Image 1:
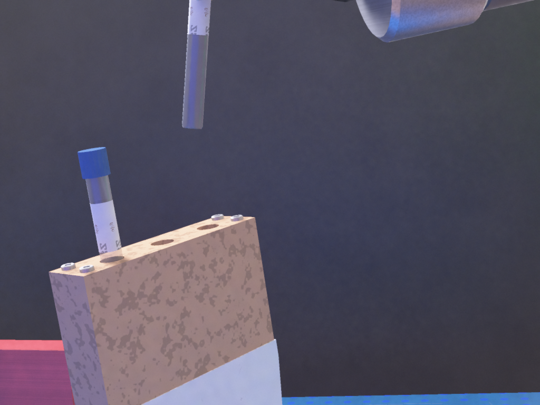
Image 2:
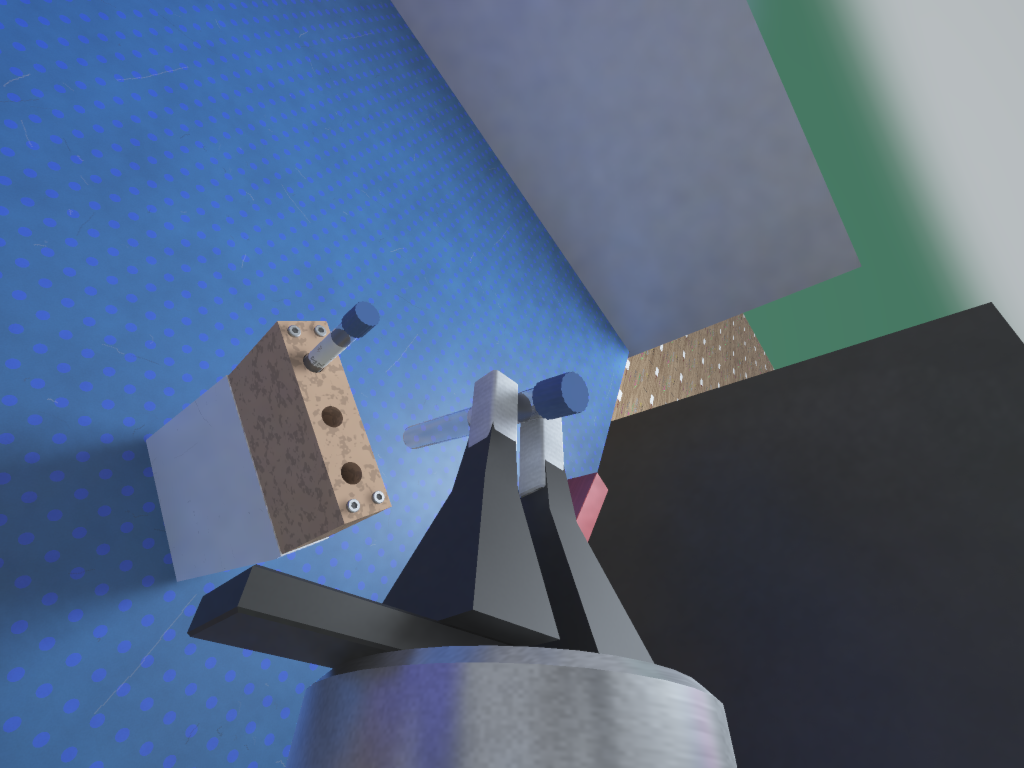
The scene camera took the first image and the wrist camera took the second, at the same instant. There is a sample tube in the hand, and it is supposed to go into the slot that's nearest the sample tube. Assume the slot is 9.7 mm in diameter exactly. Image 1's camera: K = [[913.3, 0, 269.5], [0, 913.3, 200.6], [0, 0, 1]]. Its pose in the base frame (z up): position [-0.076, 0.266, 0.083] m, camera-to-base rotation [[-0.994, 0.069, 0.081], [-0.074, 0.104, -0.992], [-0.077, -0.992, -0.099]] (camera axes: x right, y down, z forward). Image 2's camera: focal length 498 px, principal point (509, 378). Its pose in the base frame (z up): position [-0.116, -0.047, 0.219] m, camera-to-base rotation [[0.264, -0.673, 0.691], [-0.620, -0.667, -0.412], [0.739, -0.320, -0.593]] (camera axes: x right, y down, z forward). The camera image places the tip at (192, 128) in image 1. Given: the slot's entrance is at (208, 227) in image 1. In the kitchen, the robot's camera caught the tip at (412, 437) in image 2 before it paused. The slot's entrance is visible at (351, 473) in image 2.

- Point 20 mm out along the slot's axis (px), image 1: (200, 181)
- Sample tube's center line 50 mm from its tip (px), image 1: (199, 6)
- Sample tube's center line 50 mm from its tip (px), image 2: (503, 412)
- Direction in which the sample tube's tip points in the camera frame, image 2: [-0.67, 0.23, 0.70]
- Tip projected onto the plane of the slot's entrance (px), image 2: (351, 473)
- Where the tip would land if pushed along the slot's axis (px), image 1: (208, 226)
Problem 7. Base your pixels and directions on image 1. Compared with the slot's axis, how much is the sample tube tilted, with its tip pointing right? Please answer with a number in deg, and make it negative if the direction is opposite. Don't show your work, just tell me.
-13
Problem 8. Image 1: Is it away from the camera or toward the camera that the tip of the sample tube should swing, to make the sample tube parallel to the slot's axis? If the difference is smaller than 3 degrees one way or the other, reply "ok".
ok
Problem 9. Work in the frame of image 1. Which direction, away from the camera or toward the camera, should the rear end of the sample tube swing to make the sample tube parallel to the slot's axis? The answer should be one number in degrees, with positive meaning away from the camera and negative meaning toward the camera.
-1
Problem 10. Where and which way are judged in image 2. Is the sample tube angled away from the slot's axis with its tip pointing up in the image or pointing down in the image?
Up
